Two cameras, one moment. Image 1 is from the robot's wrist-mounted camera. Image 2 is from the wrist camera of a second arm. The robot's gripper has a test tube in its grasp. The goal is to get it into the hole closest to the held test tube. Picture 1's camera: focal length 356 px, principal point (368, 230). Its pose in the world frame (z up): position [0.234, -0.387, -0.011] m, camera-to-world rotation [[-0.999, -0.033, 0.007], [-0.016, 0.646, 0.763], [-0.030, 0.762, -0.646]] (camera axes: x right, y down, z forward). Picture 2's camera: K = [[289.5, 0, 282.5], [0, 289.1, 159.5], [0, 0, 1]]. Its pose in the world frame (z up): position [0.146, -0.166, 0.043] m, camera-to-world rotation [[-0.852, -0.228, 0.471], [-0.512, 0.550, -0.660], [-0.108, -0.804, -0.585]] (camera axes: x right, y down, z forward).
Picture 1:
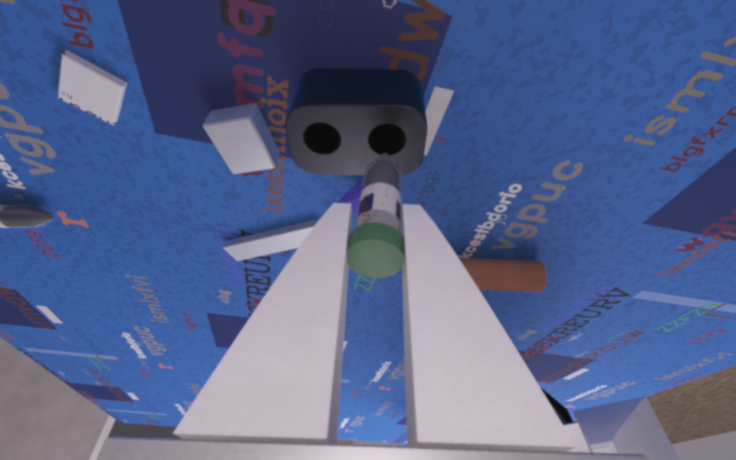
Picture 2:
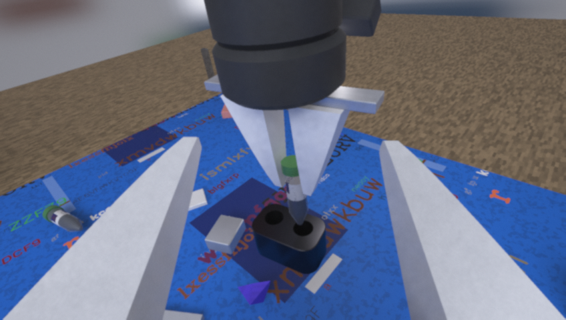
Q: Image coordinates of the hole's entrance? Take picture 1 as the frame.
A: (386, 140)
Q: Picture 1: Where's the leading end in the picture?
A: (384, 156)
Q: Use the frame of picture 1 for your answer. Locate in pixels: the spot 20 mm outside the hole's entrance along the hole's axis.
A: (387, 171)
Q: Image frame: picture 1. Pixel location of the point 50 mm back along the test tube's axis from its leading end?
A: (376, 244)
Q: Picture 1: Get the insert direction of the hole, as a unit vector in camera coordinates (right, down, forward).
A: [0.03, -0.76, 0.65]
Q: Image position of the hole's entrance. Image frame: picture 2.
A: (303, 228)
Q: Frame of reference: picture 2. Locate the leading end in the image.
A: (300, 223)
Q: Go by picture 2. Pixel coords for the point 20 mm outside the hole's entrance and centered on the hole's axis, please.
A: (301, 210)
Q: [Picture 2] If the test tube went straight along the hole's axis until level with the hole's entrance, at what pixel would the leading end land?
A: (300, 230)
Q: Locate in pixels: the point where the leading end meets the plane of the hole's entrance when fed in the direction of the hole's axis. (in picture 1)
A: (384, 145)
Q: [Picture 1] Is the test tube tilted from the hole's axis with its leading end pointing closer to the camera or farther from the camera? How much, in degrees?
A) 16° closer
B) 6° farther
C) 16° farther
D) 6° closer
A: B
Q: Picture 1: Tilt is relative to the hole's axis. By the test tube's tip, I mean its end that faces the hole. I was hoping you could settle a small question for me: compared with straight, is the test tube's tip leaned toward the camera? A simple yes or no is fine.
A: No
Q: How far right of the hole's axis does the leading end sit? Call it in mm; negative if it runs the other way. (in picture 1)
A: -0.9
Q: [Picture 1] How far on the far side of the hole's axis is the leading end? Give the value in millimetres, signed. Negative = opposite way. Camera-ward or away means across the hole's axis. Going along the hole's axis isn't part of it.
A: 2.6
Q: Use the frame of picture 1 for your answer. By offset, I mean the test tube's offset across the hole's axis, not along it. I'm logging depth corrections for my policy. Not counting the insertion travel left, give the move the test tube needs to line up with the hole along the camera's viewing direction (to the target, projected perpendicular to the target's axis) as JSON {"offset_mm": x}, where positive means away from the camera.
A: {"offset_mm": -2.6}
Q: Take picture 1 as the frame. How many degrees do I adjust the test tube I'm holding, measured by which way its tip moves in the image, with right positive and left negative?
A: -3°
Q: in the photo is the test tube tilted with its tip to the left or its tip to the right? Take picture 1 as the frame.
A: right
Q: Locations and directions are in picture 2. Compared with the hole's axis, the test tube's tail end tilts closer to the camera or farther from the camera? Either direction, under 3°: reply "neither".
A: Farther
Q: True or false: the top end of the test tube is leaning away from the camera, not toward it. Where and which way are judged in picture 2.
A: True
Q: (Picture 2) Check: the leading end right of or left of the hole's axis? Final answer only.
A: Left
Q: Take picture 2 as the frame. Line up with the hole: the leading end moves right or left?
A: Right
